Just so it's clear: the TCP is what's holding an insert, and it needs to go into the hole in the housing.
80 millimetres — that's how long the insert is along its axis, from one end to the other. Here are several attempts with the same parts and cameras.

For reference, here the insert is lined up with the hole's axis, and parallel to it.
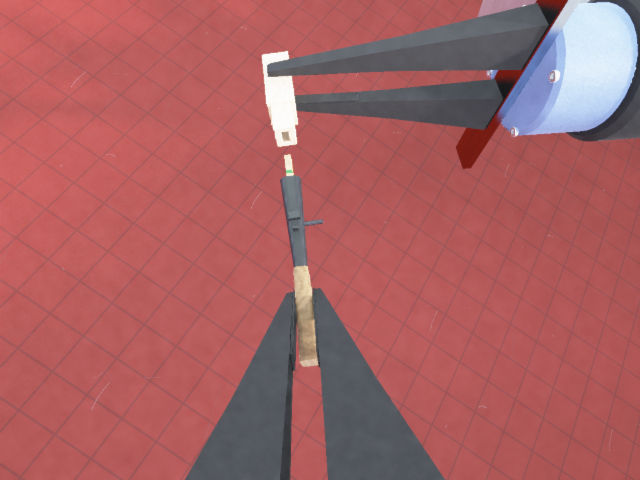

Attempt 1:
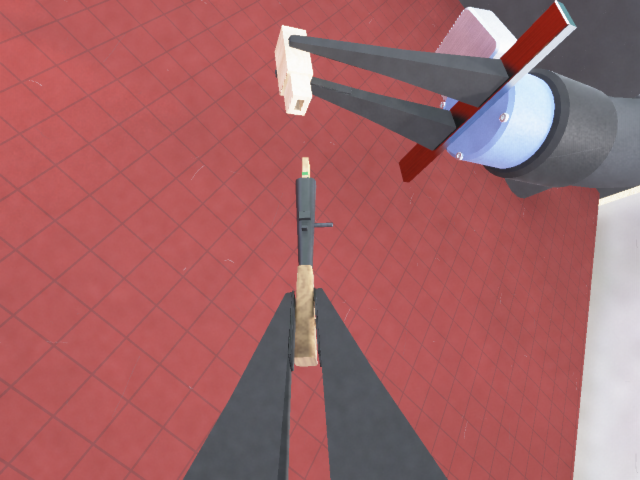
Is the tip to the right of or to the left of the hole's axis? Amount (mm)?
0.4 mm left
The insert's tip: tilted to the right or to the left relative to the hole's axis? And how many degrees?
7° right

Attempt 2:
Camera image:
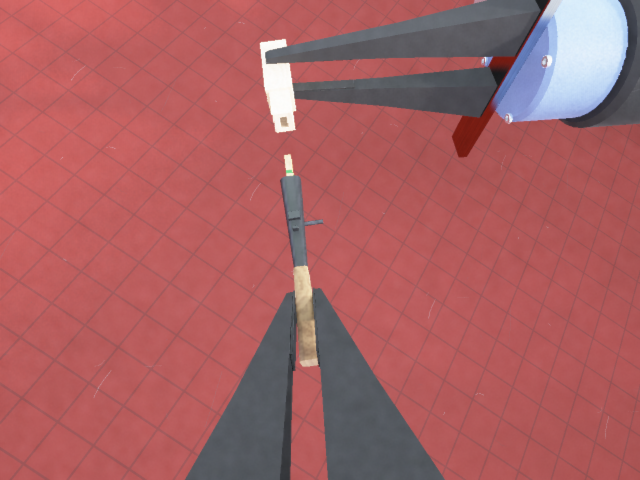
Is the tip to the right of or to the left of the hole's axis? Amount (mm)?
0.1 mm left
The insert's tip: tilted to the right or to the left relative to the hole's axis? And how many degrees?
0°

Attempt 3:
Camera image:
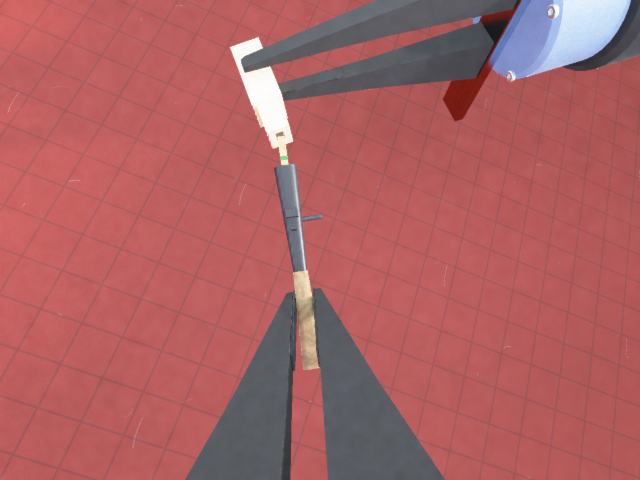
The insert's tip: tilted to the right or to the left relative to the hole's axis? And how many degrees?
13° right

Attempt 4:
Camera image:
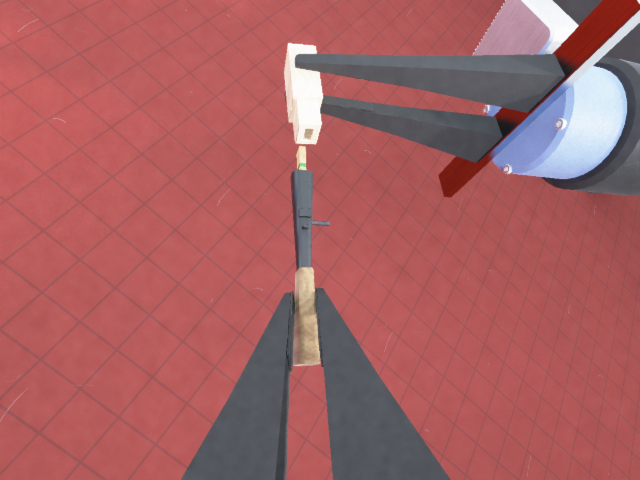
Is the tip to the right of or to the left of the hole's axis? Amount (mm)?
3.3 mm left
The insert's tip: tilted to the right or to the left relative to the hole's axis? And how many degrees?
4° right

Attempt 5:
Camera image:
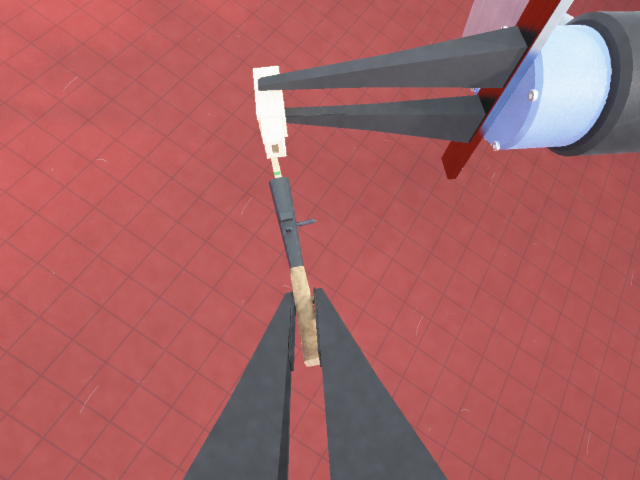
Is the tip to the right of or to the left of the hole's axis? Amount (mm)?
0.5 mm left
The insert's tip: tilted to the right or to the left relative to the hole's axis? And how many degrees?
5° left

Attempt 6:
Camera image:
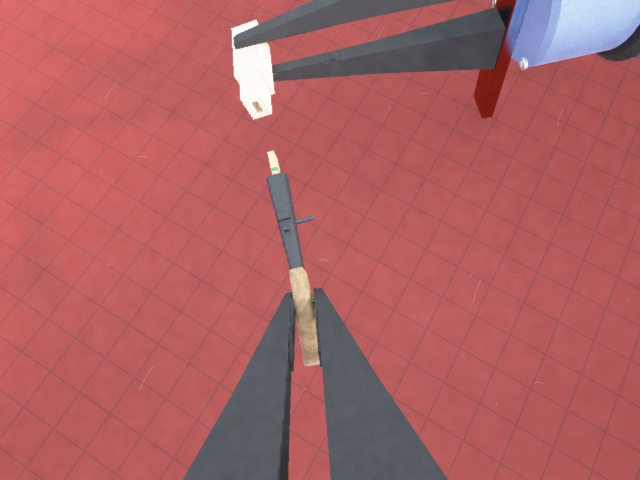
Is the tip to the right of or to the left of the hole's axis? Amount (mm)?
4.4 mm right
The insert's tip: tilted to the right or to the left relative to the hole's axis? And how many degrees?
6° left

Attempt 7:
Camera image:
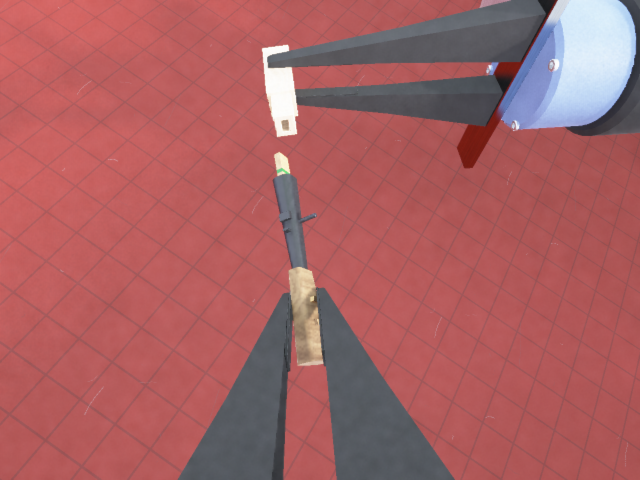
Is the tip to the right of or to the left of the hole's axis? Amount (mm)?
3.1 mm left
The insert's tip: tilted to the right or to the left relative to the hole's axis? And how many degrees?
3° left
